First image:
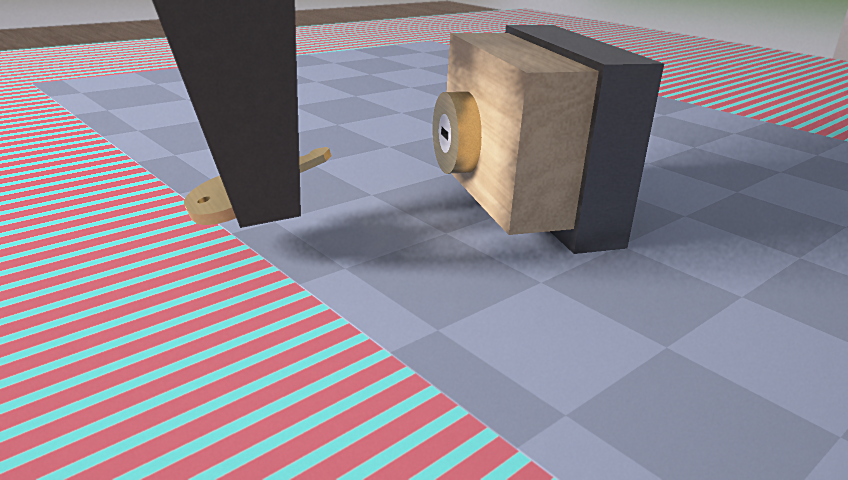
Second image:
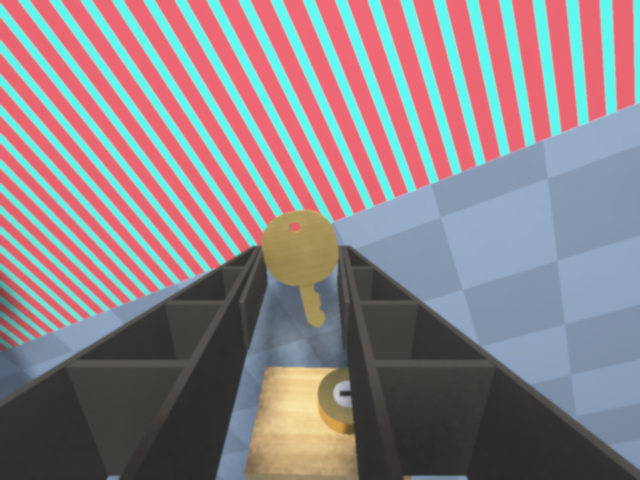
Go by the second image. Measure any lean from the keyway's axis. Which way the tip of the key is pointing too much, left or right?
It points too much to the right.
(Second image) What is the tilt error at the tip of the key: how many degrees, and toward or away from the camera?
17° toward the camera
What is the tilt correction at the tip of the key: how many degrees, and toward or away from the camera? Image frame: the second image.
17° away from the camera
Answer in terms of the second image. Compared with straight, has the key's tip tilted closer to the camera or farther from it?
Closer to the camera.
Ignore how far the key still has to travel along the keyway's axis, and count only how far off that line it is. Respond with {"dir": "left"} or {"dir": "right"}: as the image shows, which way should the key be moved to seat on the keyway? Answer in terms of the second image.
{"dir": "right"}
